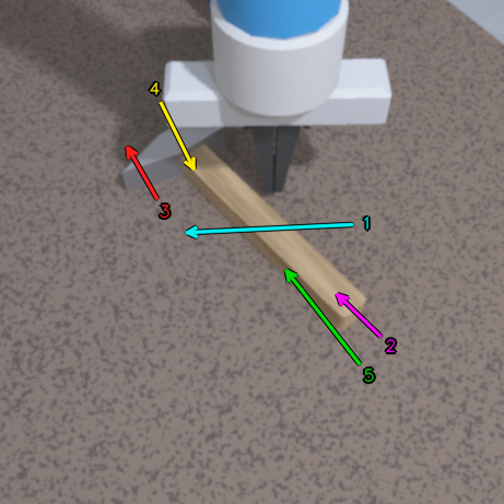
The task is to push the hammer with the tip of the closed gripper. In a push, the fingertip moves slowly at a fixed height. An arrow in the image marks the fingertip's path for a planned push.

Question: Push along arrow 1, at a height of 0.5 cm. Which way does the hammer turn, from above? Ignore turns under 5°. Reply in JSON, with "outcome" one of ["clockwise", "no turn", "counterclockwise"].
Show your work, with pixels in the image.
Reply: The push goes from [351, 224] to [187, 232].
In the image, it goes mostly left.
The center of mass is at [195, 153]. Projected to the push's height, it's at [195, 158].
The push's line passes below the center of mass.
Pushing left, below the center of mass, turns it clockwise.
Answer: {"outcome": "clockwise"}
